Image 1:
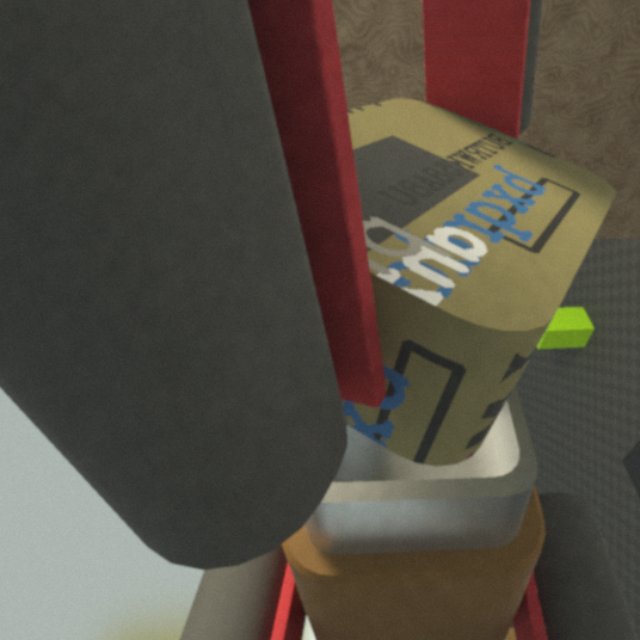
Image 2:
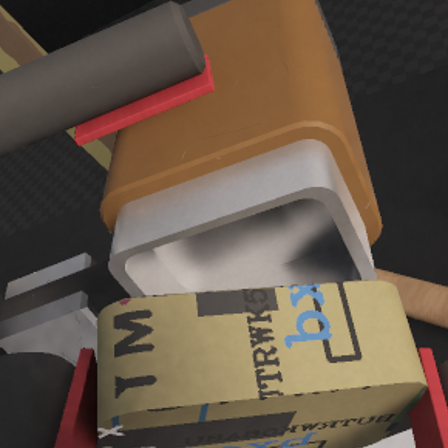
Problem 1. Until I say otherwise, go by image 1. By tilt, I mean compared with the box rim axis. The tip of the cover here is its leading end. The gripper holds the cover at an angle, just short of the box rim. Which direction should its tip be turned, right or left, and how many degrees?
Right, 14.3 degrees

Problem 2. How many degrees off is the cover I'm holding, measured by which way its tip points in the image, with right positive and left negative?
-14.3°

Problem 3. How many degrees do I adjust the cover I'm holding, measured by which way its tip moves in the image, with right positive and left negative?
14.3°

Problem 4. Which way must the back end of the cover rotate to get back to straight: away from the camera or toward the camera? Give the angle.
Toward the camera, 2.1°

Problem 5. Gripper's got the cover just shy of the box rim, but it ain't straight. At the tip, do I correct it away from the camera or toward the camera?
Away

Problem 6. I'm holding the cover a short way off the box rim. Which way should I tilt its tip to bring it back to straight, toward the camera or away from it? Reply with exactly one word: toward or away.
away

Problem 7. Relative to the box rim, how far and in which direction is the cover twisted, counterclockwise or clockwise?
It's twisted 30.0° clockwise.

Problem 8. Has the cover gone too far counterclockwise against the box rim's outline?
No

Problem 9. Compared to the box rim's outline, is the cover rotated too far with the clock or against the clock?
with

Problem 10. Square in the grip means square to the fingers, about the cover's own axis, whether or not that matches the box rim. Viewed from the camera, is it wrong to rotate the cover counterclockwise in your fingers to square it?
No

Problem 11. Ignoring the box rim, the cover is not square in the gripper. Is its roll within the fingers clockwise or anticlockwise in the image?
Clockwise
